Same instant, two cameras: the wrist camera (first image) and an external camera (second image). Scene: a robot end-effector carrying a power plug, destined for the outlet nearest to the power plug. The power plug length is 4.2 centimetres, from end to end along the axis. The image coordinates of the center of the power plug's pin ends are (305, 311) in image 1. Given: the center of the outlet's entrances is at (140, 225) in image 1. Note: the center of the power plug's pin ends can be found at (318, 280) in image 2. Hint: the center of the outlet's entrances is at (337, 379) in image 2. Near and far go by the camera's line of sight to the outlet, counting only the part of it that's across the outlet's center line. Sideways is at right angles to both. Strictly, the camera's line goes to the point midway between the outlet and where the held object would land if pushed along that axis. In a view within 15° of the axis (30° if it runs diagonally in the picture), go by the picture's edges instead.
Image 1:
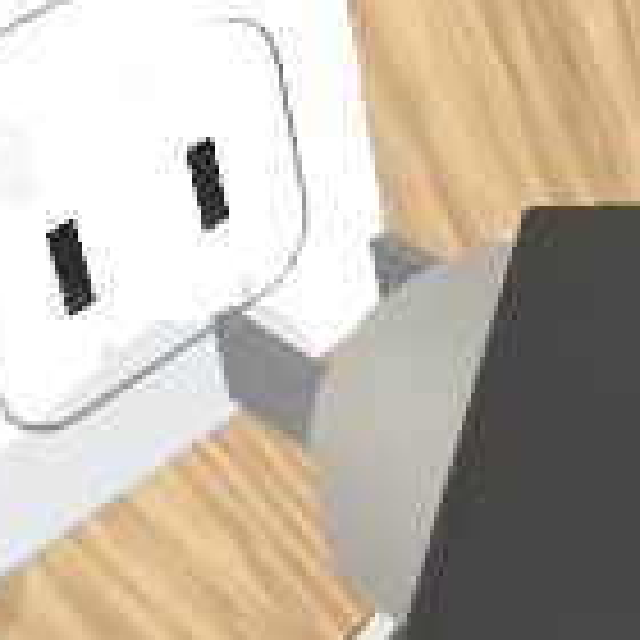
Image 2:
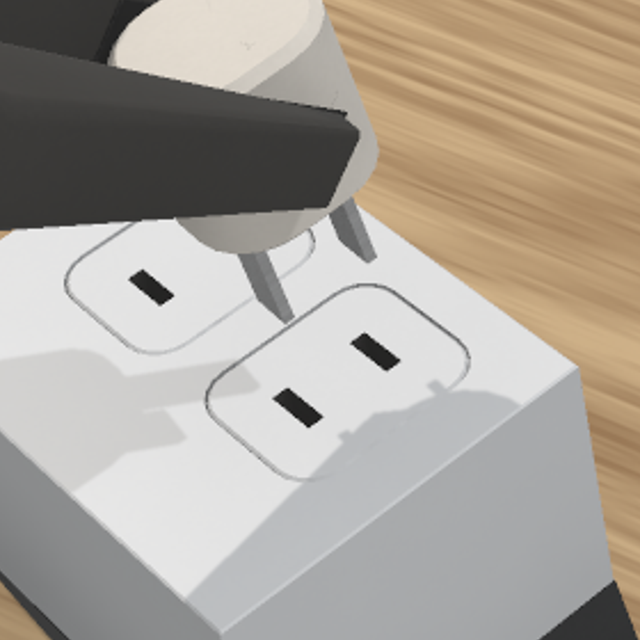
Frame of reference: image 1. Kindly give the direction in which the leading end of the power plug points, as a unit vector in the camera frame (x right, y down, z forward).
[-0.68, -0.20, 0.70]
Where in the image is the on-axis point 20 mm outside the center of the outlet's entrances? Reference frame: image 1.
(329, 331)
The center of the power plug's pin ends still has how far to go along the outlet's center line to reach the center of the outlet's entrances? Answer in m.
0.0171 m
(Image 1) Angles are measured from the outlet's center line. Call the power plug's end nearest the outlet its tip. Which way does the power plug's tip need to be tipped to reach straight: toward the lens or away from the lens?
Toward the lens, by 8°.
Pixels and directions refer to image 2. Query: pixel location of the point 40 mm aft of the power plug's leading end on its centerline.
(216, 40)
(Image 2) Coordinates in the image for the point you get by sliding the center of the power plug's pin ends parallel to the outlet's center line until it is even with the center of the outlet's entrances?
(340, 377)
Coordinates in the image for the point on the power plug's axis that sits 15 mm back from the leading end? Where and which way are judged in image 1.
(448, 395)
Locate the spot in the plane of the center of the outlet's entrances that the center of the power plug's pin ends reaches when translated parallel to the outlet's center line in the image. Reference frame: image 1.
(146, 223)
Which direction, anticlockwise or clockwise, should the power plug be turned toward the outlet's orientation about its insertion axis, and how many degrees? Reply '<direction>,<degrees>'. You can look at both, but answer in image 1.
anticlockwise,4
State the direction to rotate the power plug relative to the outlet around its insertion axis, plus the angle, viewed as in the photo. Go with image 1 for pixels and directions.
counterclockwise, 4°
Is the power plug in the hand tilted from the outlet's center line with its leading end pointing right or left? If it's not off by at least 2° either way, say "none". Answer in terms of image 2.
Right
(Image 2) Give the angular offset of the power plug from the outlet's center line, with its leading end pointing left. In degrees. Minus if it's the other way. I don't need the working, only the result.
-8
